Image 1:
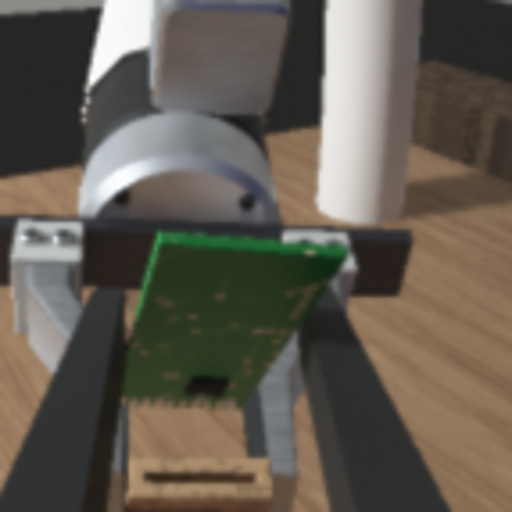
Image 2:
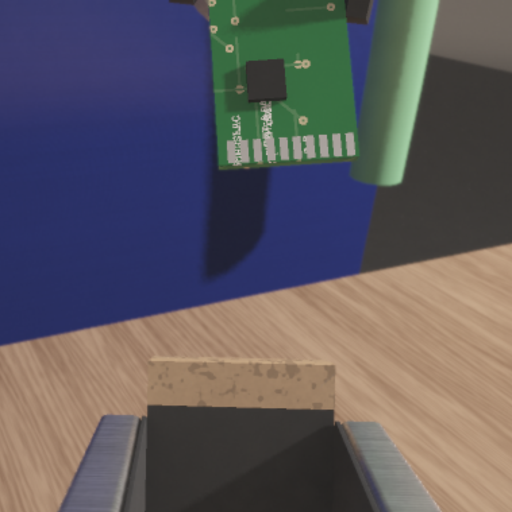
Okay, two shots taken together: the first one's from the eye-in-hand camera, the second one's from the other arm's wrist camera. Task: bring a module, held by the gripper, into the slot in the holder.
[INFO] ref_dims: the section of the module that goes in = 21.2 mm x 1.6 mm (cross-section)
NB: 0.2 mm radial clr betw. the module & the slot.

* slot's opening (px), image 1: (201, 477)
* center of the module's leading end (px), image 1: (177, 403)
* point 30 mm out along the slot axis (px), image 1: (218, 409)
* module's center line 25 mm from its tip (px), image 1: (203, 350)
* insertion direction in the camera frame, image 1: [-0.10, 0.57, 0.81]
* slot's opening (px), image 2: (239, 359)
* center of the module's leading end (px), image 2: (288, 164)
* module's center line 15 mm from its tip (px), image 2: (281, 73)
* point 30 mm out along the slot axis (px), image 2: (243, 165)
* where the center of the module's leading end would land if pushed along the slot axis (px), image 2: (284, 360)
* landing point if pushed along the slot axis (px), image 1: (166, 472)
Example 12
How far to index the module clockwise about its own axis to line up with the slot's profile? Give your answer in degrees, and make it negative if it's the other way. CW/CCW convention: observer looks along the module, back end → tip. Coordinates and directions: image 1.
0
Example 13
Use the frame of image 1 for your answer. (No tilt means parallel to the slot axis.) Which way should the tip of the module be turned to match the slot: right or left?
Right
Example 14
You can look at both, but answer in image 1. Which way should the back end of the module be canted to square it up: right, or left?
It should be canted left.
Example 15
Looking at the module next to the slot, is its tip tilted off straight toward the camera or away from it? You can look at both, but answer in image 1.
Its tip is tilted off away from the camera.
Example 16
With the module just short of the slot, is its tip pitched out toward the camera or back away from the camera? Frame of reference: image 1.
Back away from the camera
